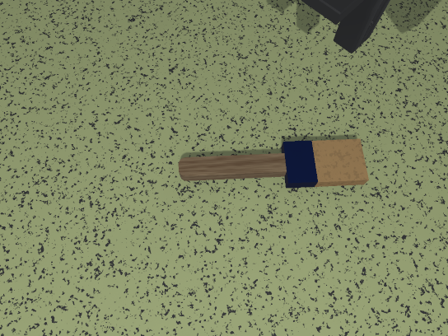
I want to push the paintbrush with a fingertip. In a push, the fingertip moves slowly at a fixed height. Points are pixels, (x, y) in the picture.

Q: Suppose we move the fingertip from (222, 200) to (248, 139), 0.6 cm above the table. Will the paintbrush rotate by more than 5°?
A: Yes.
